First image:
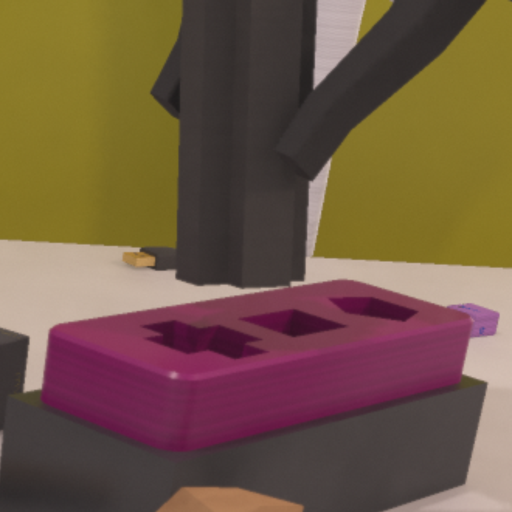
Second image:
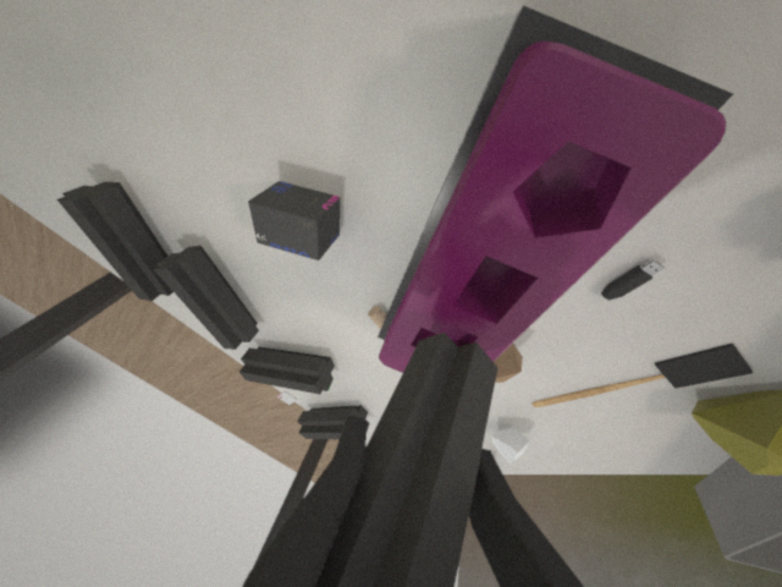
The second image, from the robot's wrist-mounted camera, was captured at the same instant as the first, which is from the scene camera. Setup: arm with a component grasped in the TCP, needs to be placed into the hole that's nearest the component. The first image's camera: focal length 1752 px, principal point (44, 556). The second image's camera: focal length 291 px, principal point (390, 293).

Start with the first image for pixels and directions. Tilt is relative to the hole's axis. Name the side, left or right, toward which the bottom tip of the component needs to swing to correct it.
left
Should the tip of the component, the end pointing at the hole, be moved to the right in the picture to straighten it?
No
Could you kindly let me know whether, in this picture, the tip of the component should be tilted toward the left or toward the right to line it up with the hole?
The tip should be tilted toward the left.
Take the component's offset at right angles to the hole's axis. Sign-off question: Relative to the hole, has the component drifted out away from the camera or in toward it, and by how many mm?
Out away from the camera, 10.7 mm
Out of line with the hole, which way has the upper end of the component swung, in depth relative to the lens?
Away from the lens
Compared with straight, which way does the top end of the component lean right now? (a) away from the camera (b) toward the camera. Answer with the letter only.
a
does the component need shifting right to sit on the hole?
no
